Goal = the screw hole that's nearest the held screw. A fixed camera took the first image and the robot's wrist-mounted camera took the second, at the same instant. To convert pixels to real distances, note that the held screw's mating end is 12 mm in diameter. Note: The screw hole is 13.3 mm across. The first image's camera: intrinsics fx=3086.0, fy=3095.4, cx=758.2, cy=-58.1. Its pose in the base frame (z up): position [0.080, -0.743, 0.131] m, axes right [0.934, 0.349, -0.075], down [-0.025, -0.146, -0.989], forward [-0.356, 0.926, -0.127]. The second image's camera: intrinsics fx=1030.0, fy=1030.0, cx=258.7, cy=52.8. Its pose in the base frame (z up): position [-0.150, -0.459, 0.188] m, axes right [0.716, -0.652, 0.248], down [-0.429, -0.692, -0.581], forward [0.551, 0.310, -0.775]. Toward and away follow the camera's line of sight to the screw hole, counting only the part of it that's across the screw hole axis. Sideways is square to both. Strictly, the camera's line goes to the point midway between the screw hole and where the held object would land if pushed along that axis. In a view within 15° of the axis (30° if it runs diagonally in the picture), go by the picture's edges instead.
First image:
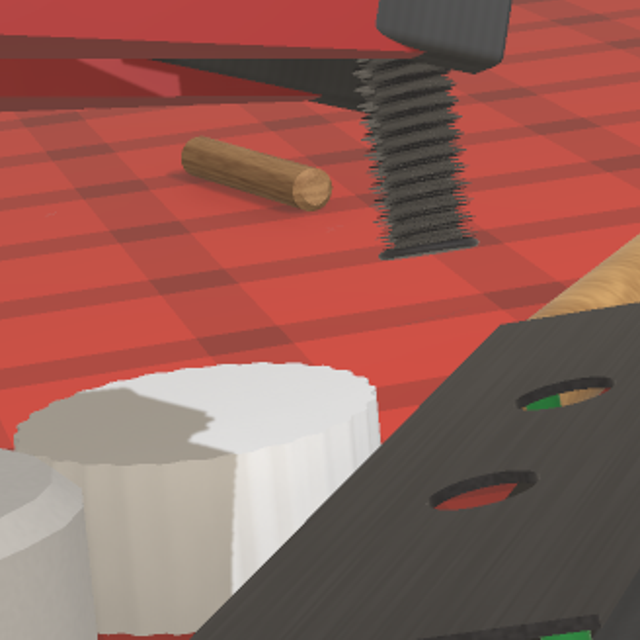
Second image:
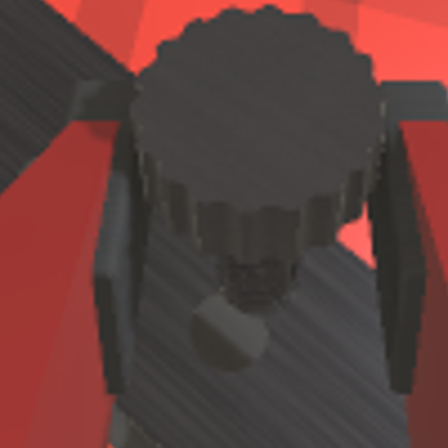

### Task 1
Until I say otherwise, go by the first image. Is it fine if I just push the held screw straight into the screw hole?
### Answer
Not yet. Swing the held screw's back end 4 deg to the left and 12 deg toward the viewer, pivoting on its tip. Then slide it straight in.
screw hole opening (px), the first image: (483, 489)
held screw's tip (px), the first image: (429, 253)
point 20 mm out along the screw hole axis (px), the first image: (447, 322)
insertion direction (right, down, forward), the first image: [0.20, 0.97, 0.10]
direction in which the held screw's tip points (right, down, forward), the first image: [0.15, 0.98, -0.11]
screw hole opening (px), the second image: (228, 331)
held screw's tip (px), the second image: (259, 279)
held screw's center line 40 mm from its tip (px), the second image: (259, 119)
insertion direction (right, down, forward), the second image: [-0.17, 0.51, 0.85]
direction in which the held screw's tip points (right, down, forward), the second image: [0.00, 0.63, 0.78]
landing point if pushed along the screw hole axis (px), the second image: (230, 333)
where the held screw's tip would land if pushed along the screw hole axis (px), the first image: (481, 491)
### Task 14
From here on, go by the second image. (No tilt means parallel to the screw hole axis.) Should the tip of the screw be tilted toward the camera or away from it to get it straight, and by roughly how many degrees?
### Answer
Away from the camera, 3°
